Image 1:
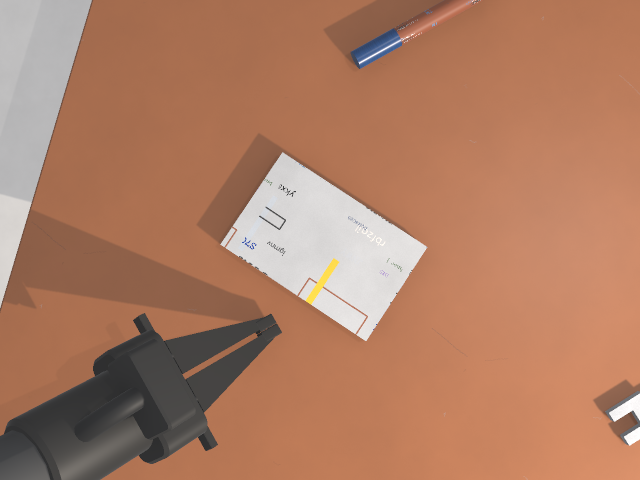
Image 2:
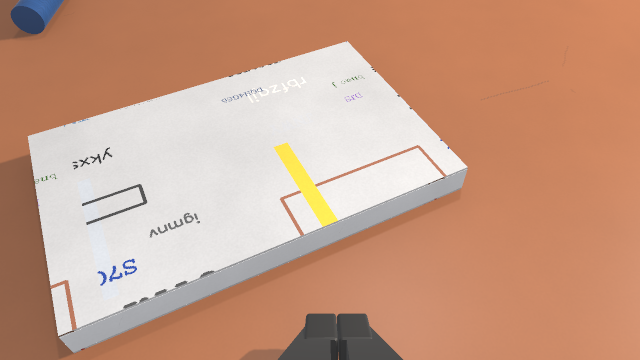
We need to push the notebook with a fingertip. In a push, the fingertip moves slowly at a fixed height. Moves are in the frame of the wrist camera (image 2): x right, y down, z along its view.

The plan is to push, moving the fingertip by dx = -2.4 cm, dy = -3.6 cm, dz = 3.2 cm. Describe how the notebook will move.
It slides along with almost no turn.

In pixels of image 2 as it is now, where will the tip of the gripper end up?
(265, 199)

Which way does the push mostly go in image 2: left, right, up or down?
up

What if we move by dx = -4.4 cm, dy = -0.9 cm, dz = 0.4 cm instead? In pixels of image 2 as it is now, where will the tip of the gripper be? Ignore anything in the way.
(191, 290)
